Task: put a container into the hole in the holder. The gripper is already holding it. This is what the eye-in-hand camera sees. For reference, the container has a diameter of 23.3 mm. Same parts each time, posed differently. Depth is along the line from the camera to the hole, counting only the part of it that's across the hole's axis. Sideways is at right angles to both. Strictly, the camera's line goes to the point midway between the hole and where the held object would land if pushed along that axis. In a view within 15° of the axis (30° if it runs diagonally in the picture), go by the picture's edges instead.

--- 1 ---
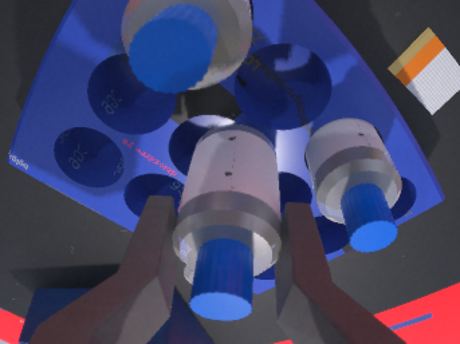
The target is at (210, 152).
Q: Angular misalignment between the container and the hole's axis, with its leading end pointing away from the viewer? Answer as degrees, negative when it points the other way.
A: +1
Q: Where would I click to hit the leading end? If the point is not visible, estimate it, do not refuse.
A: (235, 155)
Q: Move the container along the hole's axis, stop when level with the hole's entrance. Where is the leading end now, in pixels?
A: (235, 153)

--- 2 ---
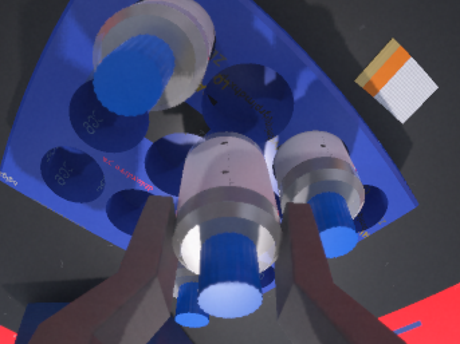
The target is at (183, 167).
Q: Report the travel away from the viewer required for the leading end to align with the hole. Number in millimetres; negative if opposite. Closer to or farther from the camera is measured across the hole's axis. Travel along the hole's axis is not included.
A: +5
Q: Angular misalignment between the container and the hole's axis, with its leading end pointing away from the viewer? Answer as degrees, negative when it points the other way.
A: +5
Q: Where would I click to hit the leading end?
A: (225, 164)
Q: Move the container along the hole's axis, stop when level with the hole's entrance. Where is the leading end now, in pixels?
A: (225, 159)

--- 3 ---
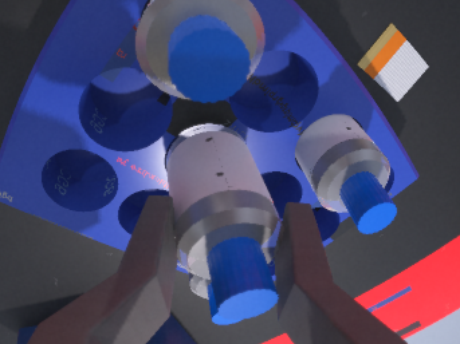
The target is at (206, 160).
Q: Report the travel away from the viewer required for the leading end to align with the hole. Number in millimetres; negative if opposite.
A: +2
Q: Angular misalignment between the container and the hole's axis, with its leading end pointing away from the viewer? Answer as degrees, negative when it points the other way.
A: 0
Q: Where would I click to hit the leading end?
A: (206, 157)
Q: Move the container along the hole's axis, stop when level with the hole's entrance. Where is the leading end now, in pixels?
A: (206, 153)

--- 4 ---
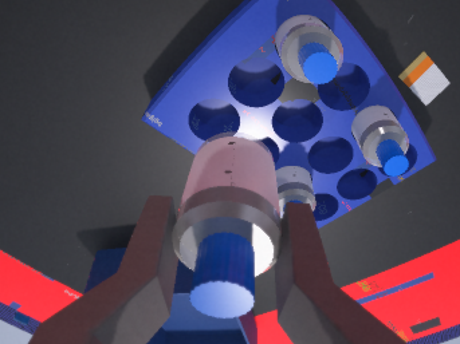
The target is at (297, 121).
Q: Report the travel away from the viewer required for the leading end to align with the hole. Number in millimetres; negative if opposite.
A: +23
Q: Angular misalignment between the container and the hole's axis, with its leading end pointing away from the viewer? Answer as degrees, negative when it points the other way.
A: +8
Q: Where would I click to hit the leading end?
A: (234, 165)
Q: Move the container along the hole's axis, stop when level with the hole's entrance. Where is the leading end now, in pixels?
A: (237, 85)

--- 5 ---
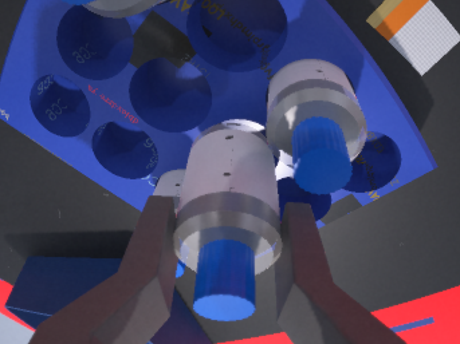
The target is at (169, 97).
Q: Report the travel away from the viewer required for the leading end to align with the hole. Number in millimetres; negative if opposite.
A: -6
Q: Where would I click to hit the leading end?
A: (231, 153)
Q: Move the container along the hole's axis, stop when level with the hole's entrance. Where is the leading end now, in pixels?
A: (234, 140)

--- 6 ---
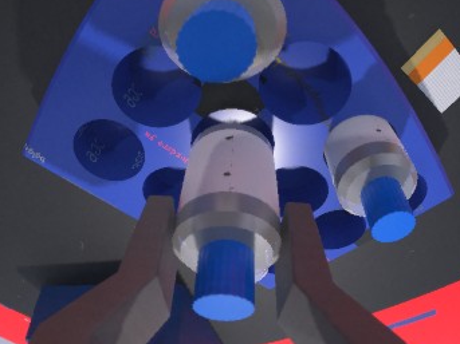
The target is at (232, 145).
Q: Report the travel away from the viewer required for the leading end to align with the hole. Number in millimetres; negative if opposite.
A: 0
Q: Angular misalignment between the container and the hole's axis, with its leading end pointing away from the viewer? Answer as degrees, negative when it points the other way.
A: 0
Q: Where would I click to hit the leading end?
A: (232, 154)
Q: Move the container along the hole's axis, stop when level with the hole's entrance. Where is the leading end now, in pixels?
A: (232, 145)

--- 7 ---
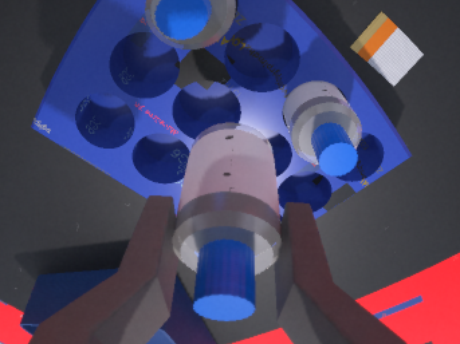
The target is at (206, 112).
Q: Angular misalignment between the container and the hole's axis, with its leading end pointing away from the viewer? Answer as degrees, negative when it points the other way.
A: -4
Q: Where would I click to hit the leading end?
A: (231, 153)
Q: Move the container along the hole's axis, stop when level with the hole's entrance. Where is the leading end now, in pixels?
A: (232, 112)

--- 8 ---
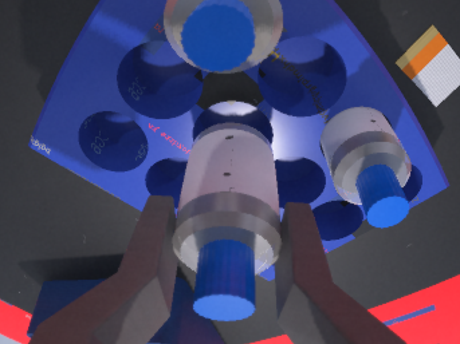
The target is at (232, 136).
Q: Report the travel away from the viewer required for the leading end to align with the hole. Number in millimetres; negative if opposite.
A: 0
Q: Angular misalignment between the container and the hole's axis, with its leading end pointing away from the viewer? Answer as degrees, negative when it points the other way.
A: 0
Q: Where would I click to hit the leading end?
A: (231, 153)
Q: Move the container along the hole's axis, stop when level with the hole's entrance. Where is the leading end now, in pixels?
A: (232, 136)
